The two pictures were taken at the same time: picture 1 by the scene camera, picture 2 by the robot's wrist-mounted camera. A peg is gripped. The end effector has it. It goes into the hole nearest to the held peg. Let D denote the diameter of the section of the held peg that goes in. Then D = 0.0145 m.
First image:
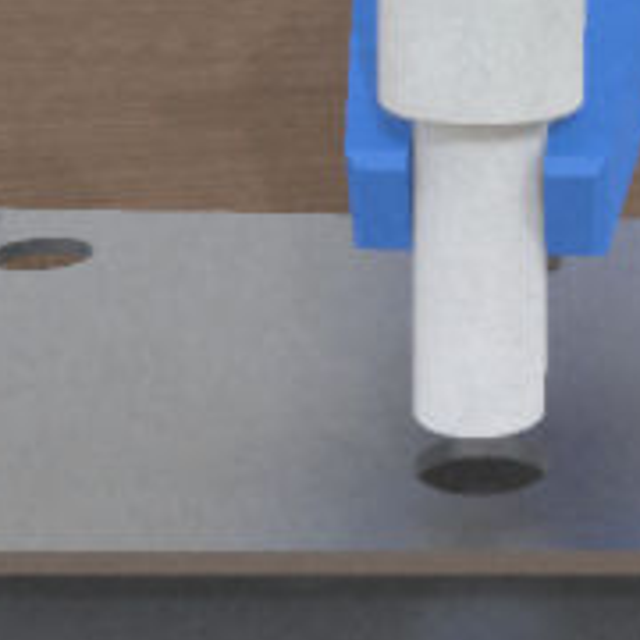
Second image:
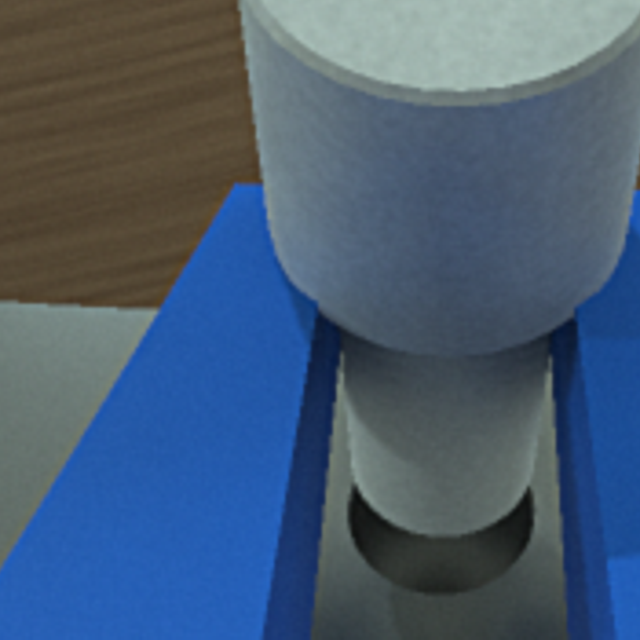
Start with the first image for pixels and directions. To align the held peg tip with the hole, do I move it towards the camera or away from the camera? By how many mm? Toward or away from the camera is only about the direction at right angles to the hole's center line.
1.8 mm away
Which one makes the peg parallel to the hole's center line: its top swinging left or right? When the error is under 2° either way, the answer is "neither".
neither
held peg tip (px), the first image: (479, 409)
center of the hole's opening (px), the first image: (481, 464)
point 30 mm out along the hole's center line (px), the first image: (483, 214)
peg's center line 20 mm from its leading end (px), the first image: (480, 241)
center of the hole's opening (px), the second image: (441, 511)
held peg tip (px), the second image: (442, 455)
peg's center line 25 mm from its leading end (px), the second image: (446, 297)
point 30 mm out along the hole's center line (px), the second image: (444, 341)
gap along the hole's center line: 7.5 mm
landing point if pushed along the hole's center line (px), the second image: (441, 492)
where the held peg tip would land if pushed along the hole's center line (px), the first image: (479, 471)
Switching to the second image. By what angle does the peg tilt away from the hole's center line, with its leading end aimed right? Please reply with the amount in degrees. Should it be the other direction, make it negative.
0
